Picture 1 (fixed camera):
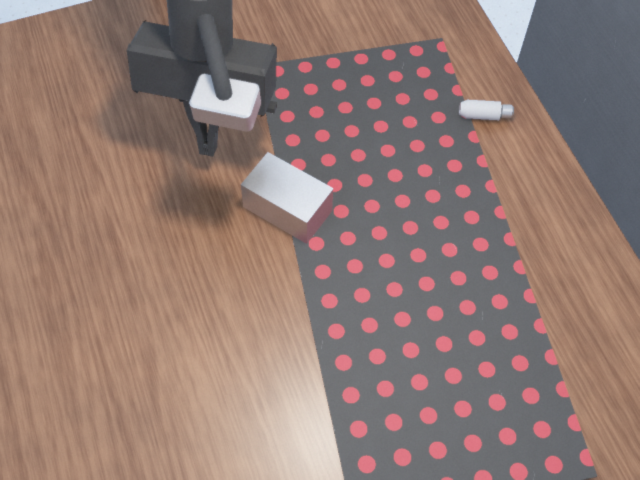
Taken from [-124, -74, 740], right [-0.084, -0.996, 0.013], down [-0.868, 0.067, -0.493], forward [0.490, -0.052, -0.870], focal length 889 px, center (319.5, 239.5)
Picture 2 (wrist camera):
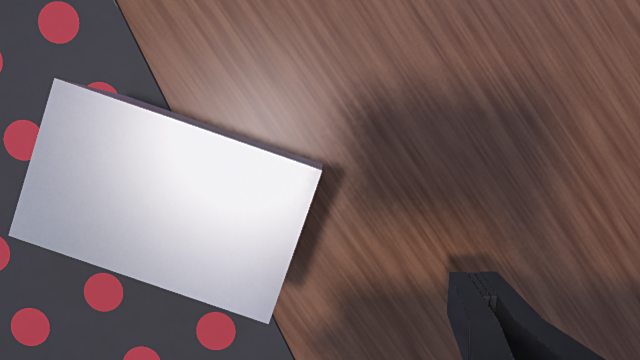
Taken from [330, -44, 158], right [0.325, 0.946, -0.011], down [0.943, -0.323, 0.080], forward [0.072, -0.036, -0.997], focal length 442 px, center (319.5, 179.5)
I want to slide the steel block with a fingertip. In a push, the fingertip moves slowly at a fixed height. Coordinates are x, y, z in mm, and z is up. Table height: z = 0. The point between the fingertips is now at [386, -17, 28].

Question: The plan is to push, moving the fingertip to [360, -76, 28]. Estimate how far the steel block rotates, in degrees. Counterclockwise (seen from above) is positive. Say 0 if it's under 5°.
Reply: -10

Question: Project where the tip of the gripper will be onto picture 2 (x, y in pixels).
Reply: [257, 274]

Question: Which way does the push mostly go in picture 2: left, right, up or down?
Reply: left

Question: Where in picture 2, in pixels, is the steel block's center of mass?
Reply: [186, 195]

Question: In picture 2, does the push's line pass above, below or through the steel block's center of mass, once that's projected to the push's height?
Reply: Below it
